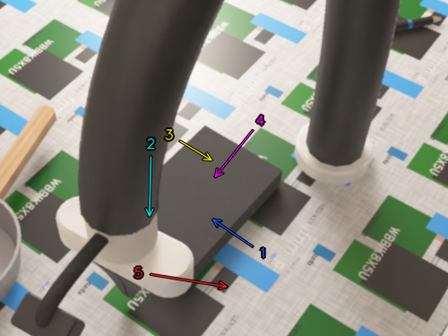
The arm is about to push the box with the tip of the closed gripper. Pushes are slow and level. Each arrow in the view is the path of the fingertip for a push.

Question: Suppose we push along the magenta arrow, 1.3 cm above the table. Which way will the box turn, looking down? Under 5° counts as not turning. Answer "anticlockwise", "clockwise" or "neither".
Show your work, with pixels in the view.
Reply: The push goes from (252, 130) to (215, 176).
In the view, it goes mostly down.
The center of mass is at (195, 201).
The push's line passes through the center of mass.
Pushing down, through the center of mass, slides it with almost no turn.
Answer: neither
